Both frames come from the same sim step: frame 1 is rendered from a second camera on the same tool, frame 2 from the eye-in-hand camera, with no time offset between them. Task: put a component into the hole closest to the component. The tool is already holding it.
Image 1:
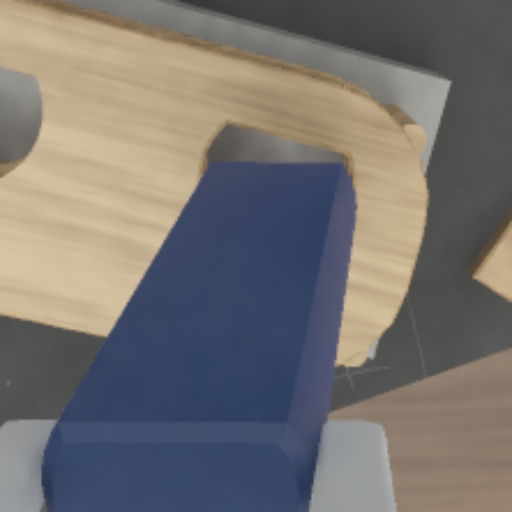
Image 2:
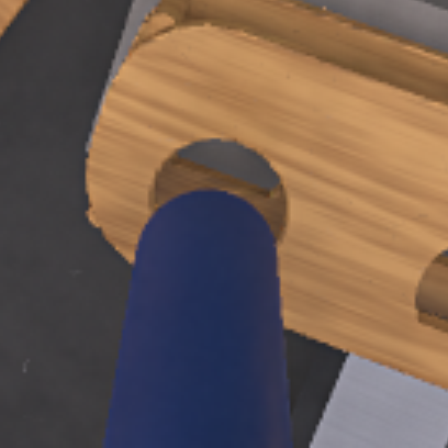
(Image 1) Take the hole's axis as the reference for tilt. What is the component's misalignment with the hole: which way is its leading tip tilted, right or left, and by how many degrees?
Right, 7.5 degrees

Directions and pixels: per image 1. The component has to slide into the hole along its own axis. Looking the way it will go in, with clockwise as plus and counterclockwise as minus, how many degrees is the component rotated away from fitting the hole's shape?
-15.8°

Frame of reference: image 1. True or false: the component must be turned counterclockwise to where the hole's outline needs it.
False

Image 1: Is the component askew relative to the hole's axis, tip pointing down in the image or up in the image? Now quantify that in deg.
6.1° up

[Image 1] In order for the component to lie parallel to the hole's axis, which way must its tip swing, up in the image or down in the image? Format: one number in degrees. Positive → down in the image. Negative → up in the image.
6.1
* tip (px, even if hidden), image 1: x=279, y=203
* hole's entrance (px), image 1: x=277, y=183
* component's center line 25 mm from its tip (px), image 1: x=257, y=265
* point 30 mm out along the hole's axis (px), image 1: x=282, y=225
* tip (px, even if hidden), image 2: x=206, y=257
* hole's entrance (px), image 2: x=218, y=206
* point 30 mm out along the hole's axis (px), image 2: x=187, y=337
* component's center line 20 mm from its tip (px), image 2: x=202, y=340
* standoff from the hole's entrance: 14 mm
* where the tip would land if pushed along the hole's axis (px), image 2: x=219, y=204
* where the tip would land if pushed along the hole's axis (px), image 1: x=277, y=185

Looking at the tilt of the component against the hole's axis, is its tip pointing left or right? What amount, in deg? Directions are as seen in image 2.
6.3° left

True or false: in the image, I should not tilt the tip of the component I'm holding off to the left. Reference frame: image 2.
True
